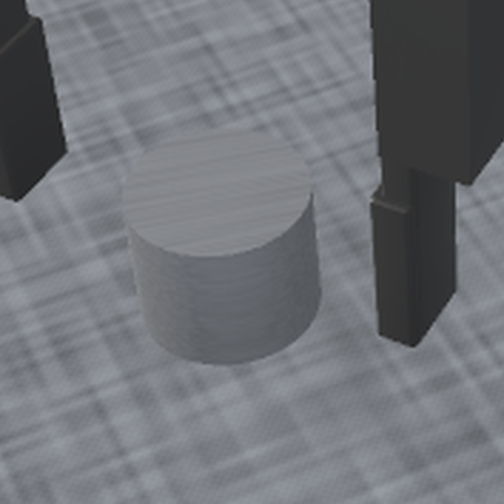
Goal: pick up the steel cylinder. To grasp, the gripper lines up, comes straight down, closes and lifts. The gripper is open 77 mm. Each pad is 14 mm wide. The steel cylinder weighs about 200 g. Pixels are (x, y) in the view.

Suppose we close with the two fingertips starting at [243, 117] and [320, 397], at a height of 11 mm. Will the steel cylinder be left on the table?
No
